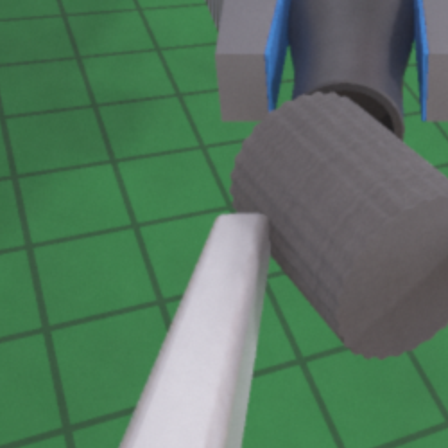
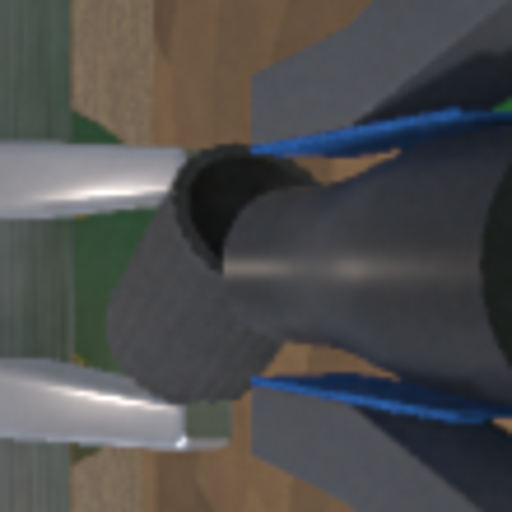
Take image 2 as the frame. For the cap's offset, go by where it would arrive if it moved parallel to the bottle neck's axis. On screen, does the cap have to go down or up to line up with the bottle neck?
Down
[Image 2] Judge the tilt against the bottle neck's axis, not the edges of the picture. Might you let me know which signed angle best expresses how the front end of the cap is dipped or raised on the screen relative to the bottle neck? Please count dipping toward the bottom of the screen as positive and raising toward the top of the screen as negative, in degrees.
-33.9°
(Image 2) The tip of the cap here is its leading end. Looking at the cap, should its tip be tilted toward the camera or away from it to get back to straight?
toward
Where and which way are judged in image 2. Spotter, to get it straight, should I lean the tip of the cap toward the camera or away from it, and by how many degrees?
Toward the camera, 1.9°
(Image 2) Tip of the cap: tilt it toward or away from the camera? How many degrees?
Toward, 1.9°
